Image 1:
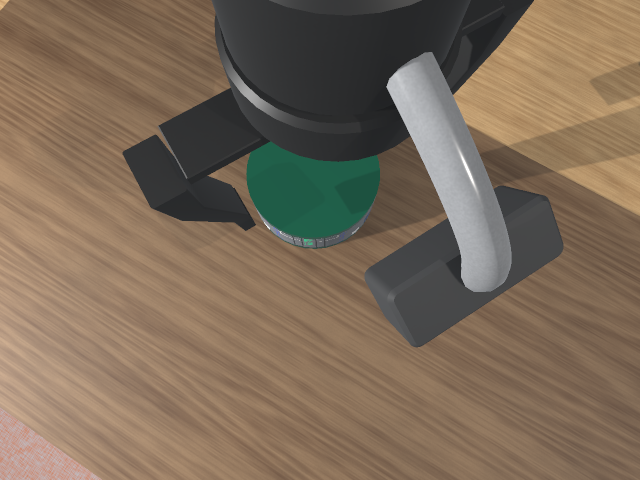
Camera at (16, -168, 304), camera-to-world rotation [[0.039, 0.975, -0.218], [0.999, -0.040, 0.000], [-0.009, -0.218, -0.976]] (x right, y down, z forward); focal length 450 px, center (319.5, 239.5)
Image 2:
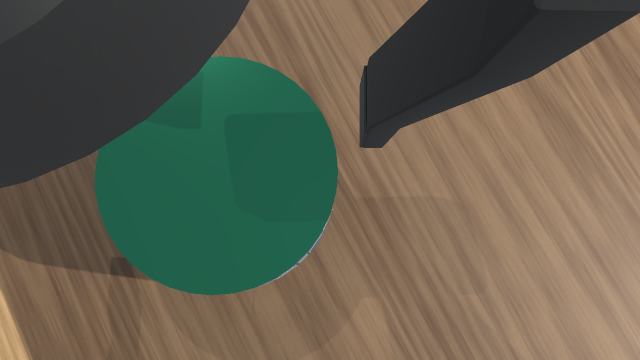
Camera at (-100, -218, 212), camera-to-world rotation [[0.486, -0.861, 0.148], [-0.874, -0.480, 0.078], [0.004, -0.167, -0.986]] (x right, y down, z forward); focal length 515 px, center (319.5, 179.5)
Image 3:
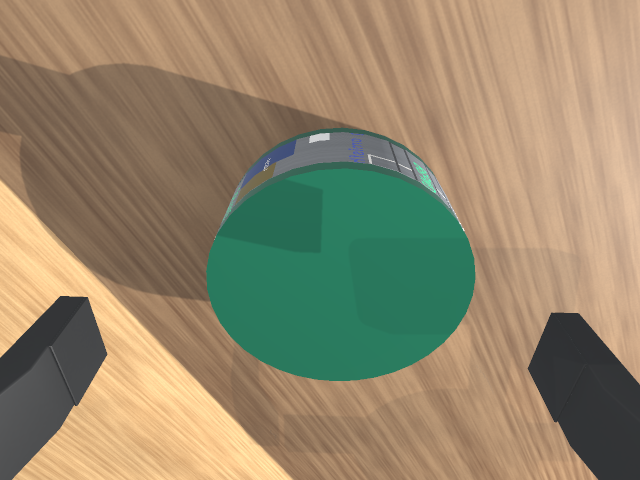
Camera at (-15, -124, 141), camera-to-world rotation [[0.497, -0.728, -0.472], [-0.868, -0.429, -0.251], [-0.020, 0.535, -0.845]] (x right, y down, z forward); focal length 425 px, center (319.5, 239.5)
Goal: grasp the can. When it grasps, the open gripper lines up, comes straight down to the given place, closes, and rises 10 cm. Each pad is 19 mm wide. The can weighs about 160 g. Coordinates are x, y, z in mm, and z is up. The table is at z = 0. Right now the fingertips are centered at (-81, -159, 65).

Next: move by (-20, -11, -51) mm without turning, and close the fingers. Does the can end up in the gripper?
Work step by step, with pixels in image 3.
Open fingertips: (175, 276) and (463, 285)
Their height above the table: 14 mm
Way in: clear.
The fingers overlap it by 21 mm from their tips.
Width at the pads: 84 mm
Once gripped, the pads press on it about 5° from head-on.
Weight: about 160 g
Center of mass: (338, 261), 11 mm horizontally from the middle of where it's gripped
The pads can hold that.
Answer: Yes

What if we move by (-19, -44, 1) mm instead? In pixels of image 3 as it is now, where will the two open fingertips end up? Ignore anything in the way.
(231, 428) and (603, 440)

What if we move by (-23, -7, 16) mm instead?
(73, 444) and (518, 459)

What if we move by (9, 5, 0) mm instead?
(86, 293) and (551, 308)

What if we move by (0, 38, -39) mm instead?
(32, 186) and (391, 197)
